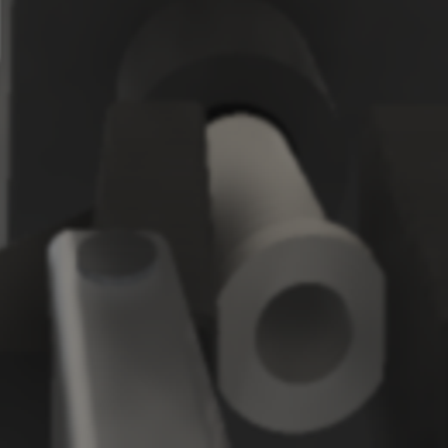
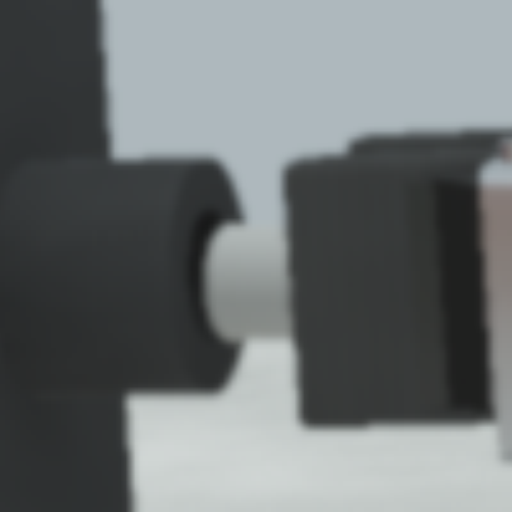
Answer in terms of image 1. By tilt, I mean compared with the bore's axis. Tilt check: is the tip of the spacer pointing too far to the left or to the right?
left

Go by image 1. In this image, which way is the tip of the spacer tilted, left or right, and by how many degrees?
Left, 6 degrees
